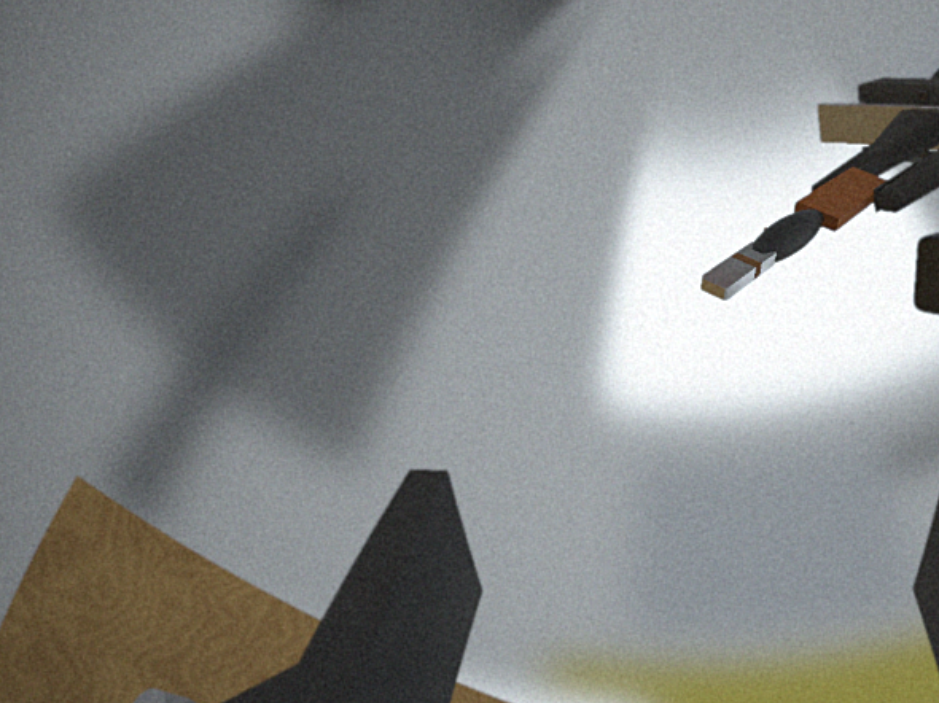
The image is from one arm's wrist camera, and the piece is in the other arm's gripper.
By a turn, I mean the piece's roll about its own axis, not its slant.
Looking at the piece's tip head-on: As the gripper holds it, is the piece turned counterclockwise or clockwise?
Clockwise
